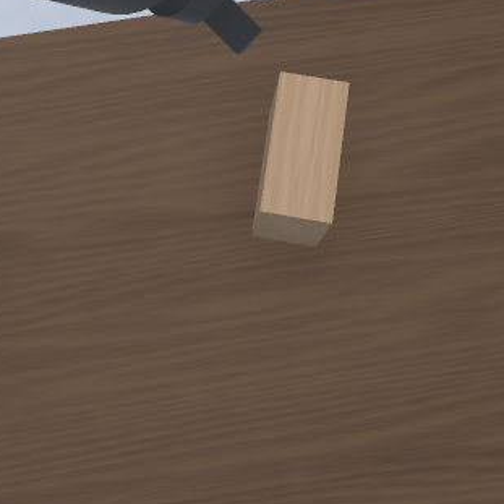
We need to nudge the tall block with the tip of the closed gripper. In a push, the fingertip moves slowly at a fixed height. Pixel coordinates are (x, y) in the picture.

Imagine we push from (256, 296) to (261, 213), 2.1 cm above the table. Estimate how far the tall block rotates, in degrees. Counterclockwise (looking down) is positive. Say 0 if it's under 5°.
-15
